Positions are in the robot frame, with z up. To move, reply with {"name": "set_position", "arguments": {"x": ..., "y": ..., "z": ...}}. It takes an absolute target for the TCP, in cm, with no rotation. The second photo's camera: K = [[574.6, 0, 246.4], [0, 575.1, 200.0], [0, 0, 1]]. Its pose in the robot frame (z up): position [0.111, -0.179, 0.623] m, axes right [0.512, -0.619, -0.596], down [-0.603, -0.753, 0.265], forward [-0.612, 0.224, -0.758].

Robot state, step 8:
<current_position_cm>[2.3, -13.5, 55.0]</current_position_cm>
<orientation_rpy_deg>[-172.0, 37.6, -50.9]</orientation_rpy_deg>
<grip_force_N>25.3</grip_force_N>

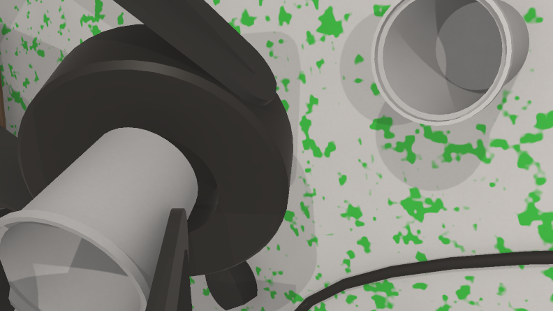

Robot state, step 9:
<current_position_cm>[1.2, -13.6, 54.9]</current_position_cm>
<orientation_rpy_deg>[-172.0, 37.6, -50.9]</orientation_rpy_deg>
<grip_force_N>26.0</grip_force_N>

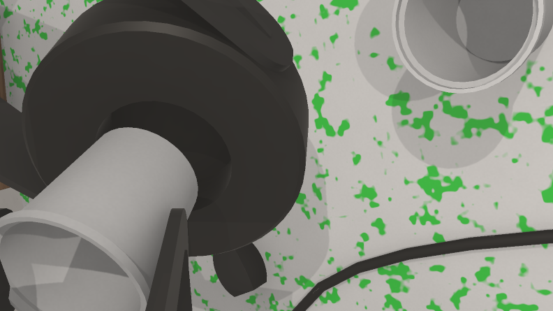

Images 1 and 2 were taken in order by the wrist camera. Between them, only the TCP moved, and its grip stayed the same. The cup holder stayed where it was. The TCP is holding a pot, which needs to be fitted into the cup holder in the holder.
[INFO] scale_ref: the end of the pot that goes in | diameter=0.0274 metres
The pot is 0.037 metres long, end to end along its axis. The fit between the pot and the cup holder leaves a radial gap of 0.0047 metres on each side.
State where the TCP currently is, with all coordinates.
[1.2, -13.6, 54.9]
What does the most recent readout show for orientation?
[-172.0, 37.6, -50.9]
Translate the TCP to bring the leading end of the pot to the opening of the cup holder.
{"name": "set_position", "arguments": {"x": 0.8, "y": -13.1, "z": 53.6}}
